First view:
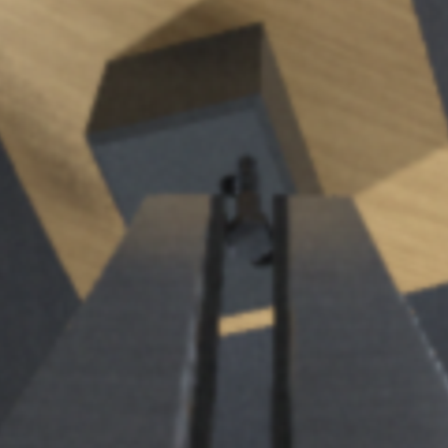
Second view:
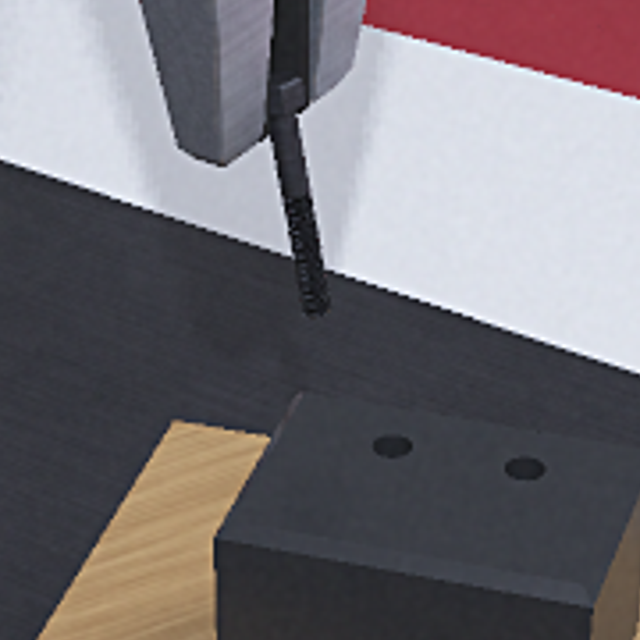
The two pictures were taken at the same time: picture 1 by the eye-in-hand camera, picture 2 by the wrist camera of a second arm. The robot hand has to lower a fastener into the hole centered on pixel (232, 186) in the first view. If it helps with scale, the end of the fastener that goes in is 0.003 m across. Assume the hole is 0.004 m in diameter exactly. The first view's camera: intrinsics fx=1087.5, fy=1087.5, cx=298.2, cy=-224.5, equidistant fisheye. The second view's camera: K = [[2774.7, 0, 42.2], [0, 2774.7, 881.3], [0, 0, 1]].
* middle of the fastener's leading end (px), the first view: [246, 165]
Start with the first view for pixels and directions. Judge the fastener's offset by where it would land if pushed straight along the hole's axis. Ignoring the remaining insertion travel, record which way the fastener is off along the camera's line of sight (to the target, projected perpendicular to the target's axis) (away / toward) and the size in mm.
Toward, 11 mm
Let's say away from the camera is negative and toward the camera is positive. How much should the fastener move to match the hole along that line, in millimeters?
-11 mm
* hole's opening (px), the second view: [392, 446]
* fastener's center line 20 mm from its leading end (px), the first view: [249, 227]
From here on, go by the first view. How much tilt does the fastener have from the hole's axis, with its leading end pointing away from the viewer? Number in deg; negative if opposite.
14
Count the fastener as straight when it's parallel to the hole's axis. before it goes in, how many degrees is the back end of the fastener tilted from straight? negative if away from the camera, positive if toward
+14°
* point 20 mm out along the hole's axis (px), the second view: [396, 271]
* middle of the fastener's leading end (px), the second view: [318, 311]
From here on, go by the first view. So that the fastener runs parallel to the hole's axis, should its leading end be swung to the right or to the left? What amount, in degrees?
right, 2°
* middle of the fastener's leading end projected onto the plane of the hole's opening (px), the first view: [248, 122]
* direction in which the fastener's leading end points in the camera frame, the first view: [-0.06, 0.01, 1.00]
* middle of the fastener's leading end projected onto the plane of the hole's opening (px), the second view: [317, 402]
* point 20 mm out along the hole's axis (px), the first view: [227, 275]
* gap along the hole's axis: 11 mm
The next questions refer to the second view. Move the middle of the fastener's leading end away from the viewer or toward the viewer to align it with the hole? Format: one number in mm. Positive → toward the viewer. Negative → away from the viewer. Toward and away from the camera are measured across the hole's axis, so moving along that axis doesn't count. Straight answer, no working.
8
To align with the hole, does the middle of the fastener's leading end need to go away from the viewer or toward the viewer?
toward
